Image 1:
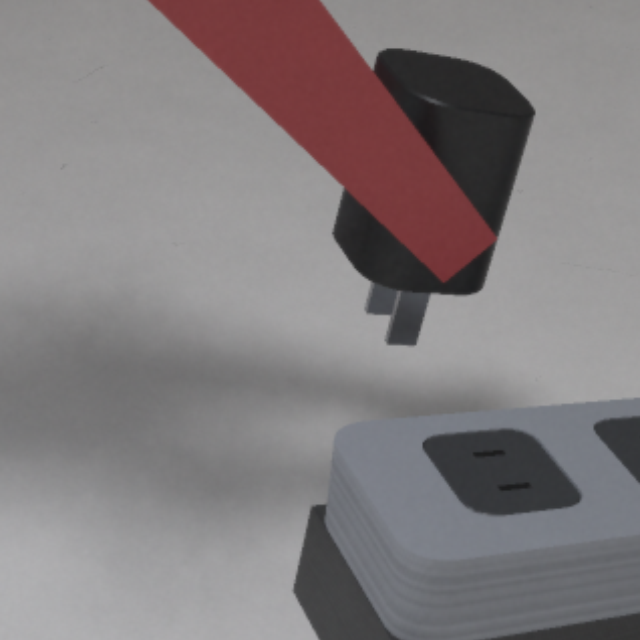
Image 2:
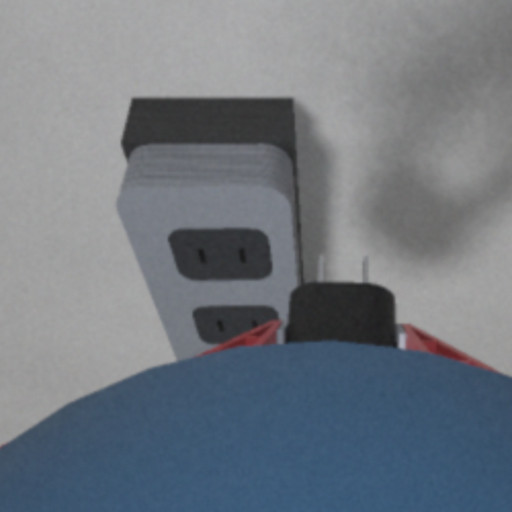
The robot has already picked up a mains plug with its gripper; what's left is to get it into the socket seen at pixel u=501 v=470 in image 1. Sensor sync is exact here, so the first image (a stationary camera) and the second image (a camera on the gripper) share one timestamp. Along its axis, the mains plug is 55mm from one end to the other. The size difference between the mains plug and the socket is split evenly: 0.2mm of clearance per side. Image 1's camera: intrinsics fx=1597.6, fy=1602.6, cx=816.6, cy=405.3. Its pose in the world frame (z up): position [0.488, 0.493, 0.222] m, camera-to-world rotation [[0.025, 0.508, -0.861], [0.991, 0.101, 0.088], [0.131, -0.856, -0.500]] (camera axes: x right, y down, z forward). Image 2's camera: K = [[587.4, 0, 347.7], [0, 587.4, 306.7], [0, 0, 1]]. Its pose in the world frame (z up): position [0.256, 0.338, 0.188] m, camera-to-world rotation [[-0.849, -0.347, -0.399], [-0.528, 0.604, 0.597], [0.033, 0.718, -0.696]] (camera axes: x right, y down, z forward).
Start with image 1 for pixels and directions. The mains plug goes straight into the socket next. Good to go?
Not yet. Swing the mains plug's rear end 7° to the left, pivoting on its tip. Move the mains plug 25.9 mm to the right and 30.0 mm toward the viewer. Then guide it straight in.
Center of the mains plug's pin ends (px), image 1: [389, 329]
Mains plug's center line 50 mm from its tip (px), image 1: [450, 105]
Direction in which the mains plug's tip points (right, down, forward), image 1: [-0.35, 0.85, 0.40]
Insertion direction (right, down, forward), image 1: [-0.23, 0.87, 0.44]
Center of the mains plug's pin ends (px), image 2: [343, 260]
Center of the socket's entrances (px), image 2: [222, 255]
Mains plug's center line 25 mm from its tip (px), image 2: [341, 336]
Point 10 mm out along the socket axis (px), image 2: [219, 279]
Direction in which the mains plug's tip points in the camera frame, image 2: [0.02, -0.86, 0.51]
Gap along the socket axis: 12.4 mm
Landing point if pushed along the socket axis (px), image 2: [342, 230]
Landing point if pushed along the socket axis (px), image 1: [382, 381]
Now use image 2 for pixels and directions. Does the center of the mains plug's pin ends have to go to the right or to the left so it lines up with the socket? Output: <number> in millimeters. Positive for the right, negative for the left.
-36.8
